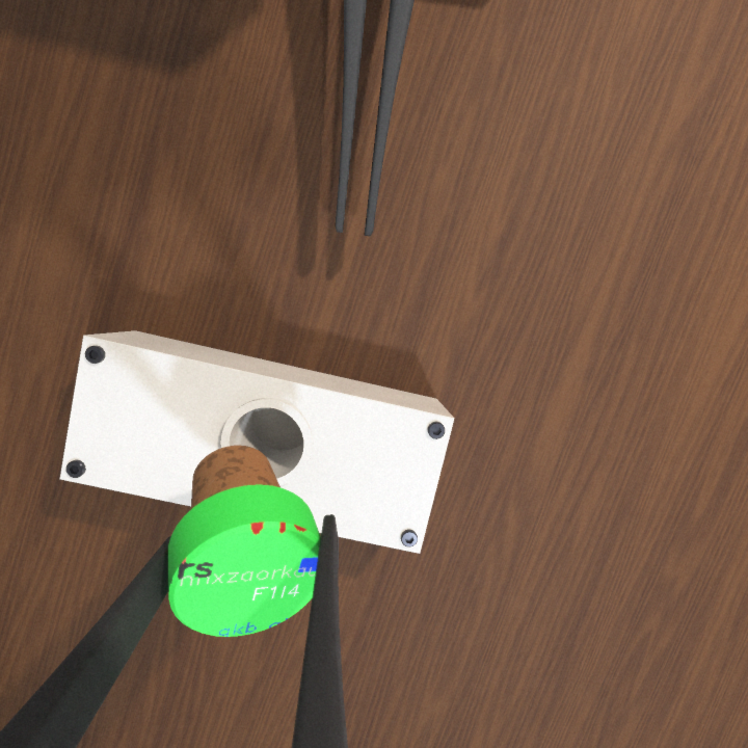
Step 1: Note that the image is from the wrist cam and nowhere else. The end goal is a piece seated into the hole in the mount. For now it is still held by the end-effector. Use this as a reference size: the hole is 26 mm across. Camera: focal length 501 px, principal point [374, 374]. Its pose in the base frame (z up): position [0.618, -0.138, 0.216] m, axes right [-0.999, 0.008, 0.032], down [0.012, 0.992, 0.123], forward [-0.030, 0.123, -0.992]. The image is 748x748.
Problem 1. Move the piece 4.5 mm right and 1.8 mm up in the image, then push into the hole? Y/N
No. Swing the piece's tail end 19° left and 21° up in the image, pivoting on its leading end. Then make that move, and slide it straight in.

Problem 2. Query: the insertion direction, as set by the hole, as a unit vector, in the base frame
[0.00, 0.00, -1.00]

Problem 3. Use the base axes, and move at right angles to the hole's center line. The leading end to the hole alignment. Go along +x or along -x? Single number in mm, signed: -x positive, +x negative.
4.5

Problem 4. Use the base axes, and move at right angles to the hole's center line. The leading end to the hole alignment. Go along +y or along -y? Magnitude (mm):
1.8 mm -y

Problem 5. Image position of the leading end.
[232, 476]

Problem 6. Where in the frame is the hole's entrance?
[266, 444]

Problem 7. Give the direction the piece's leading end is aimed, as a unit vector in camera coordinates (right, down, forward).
[-0.35, -0.46, 0.82]

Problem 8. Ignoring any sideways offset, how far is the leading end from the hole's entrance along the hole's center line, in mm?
29.7 mm

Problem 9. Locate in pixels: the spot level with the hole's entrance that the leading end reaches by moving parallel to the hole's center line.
[253, 449]

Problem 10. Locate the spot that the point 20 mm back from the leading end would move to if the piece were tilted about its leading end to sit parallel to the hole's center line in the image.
[213, 502]
